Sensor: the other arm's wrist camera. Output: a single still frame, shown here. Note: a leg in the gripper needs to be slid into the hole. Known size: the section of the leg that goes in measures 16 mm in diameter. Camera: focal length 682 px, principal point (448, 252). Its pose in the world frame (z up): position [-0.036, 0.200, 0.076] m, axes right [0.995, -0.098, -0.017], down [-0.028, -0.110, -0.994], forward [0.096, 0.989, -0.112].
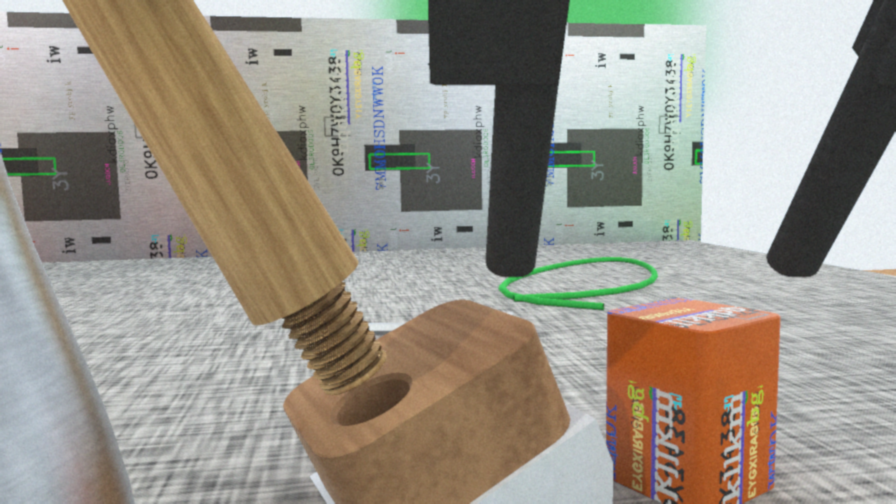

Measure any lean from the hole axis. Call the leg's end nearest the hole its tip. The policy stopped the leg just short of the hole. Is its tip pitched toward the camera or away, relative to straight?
Its tip is pitched toward the camera.
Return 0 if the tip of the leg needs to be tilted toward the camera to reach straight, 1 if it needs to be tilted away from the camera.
1
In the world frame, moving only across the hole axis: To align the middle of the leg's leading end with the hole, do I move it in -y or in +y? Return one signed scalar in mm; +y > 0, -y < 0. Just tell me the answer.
-3
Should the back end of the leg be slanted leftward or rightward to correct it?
It should be slanted rightward.
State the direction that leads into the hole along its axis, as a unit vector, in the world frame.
[0.37, 0.13, -0.92]
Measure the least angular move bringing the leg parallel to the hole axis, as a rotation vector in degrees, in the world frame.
[1, 5, 1]
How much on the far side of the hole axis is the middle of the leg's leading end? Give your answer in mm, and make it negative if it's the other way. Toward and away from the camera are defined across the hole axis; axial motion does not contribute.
+3
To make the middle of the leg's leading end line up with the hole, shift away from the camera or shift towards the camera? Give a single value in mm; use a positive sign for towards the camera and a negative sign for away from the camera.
+3
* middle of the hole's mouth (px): (371, 398)
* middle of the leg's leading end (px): (356, 373)
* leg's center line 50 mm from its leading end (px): (231, 168)
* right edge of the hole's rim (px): (406, 379)
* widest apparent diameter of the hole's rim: 81 px
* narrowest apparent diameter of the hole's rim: 33 px
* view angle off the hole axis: 66°
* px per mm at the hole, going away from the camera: 1.9
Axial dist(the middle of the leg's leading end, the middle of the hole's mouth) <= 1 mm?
no
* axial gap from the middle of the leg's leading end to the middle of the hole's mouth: 5 mm
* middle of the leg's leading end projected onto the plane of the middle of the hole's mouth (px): (365, 393)
